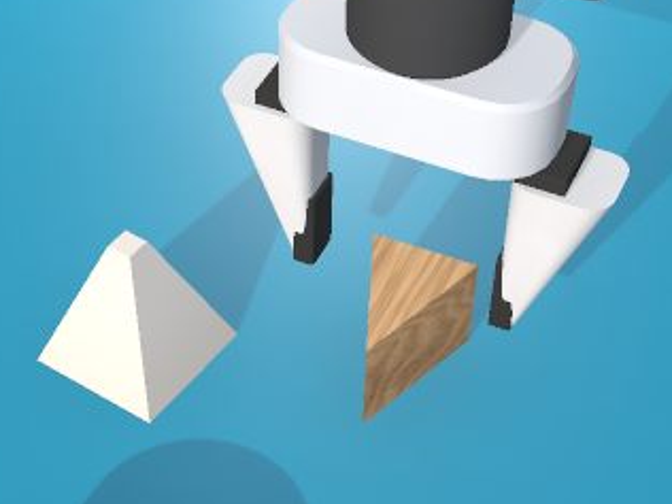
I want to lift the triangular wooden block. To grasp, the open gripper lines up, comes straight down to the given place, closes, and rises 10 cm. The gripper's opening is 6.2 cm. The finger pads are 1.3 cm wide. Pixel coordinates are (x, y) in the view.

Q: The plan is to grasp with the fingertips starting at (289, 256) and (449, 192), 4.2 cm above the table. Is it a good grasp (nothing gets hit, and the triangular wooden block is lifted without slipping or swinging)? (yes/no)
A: no
